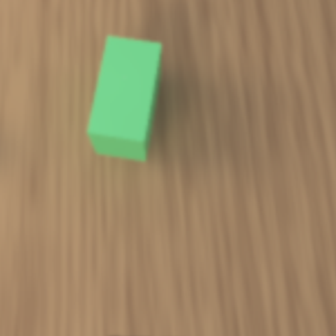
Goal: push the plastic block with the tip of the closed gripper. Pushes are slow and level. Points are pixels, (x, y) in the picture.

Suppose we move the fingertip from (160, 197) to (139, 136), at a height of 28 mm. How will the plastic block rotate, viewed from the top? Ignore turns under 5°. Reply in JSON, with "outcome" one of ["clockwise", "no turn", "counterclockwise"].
{"outcome": "no turn"}

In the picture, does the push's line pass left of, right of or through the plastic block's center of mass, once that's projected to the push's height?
Through it

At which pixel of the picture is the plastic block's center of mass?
(127, 100)

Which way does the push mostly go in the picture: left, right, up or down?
up
